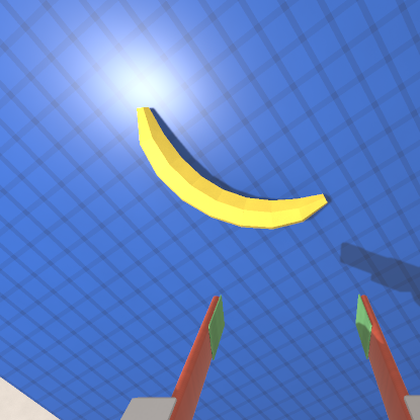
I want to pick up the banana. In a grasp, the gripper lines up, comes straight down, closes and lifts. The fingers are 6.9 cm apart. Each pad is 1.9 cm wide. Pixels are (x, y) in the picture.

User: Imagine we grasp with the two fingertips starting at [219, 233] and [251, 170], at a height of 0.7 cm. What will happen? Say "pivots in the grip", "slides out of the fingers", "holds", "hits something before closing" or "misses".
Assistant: holds
